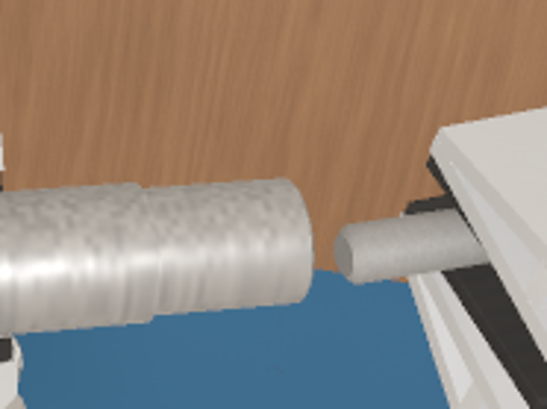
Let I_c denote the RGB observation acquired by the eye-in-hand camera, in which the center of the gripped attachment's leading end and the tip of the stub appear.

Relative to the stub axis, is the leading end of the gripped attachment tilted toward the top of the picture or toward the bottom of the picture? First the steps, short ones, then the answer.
Leading end at (291, 240)
30 mm back along its center line: (10, 262)
If it were straight, that would be at (16, 282)
The difference has a component of 21.5 px toward the top of the picture
At about 10.07 px/mm, that's 21.5 / 10.07 = 2.1 mm
Its tail end leans asin(2.1 / 30) = 4° that way, so its leading end points toward the bottom of the picture
Answer: Down

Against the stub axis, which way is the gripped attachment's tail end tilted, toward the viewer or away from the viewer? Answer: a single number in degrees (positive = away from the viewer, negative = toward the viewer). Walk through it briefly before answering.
If it were straight, the gripped attachment would be seen about 66° from end-on
It's seen about 70° from end-on
Its tail end leans 70 - 66 = 4° away from the viewer, so its leading end points toward the viewer
Answer: 4

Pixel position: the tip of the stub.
(343, 255)

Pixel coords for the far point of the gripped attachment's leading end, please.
(270, 244)

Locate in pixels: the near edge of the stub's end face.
(352, 254)

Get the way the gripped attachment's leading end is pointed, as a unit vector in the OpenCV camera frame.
[0.98, -0.05, 0.17]

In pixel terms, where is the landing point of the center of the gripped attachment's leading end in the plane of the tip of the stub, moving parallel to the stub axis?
(337, 233)
